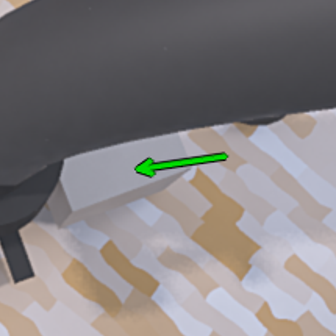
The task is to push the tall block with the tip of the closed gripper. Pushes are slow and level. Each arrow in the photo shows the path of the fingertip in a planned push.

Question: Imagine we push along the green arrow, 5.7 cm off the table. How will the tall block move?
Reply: It slides along with almost no turn.
